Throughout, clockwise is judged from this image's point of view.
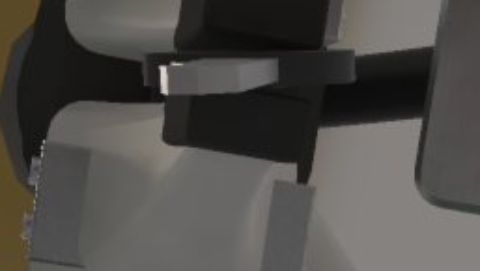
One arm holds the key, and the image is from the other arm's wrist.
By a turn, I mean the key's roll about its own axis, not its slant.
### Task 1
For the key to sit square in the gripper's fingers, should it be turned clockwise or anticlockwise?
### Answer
Clockwise
